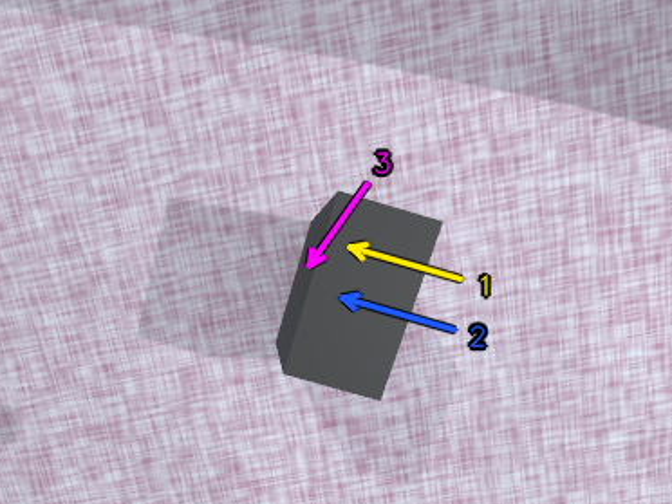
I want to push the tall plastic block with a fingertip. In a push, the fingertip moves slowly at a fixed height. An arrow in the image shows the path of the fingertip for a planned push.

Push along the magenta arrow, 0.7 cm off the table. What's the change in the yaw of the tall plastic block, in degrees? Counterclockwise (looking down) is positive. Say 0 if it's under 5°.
22
